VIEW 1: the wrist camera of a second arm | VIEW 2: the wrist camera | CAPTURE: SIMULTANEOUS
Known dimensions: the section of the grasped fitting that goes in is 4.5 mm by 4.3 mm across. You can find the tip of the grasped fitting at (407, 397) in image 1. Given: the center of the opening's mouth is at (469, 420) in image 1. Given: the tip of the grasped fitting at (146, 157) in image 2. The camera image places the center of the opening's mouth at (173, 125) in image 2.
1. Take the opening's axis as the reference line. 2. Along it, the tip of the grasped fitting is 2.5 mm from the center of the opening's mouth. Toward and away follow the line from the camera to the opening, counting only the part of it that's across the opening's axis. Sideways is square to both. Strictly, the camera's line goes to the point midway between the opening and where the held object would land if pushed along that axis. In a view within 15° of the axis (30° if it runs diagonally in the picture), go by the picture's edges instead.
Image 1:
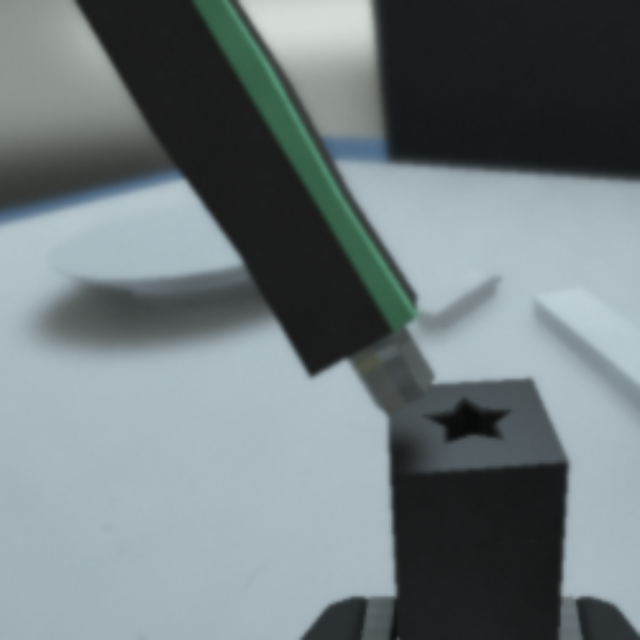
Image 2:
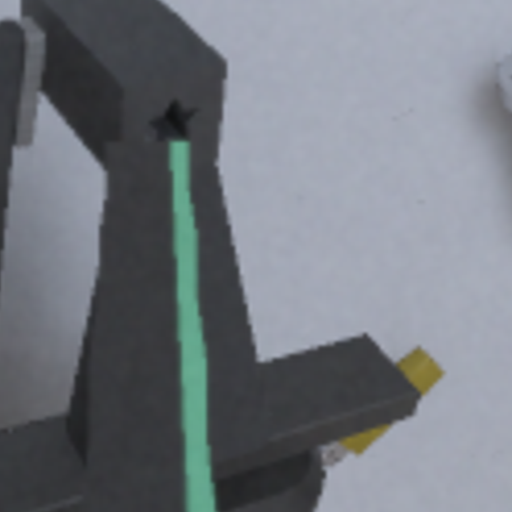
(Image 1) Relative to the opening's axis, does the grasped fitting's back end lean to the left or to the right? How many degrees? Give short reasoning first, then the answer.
Tip at (407, 397)
20 mm back along its center line: (238, 123)
If it were straight, that would be at (394, 78)
The difference has a component of 167.9 px to the left
At about 17.49 px/mm, that's 167.9 / 17.49 = 9.6 mm
Its back end leans asin(9.6 / 20) = 29° that way, so its tip points to the right
=> Left, 29 degrees

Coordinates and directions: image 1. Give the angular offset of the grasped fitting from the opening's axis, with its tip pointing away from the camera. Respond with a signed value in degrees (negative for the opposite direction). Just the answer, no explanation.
-10

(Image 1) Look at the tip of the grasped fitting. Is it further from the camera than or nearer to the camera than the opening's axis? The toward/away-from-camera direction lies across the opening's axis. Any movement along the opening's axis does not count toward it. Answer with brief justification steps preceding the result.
Image 1: tip at (407, 397), opening at (469, 420)
Image 2: tip at (146, 157), opening at (173, 125)
Let g be the gap along the axis, d the offset away from image 1's camera, and s the offset to the right in image 1
s ≈ -4.1 mm
In image 1 it looks 1.5 mm out along the axis: 0.86 g + 0.51 d + 0.02 s = 1.5
In image 2 it looks 0.4 mm out along the axis: 0.71 g - 0.53 d + 0.47 s = 0.4
Solving: g = 2.5 mm, d = -1.1 mm
=> Nearer
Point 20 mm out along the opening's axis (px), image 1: (468, 122)
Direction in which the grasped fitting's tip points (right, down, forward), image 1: [0.49, 0.85, 0.21]
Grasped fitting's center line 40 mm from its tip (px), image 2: (146, 435)
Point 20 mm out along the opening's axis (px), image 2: (289, 249)
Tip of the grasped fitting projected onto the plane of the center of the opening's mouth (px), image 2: (134, 143)
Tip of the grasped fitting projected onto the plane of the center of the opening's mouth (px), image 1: (408, 430)

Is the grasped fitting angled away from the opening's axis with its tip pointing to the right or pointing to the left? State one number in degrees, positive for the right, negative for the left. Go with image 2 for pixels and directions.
+16
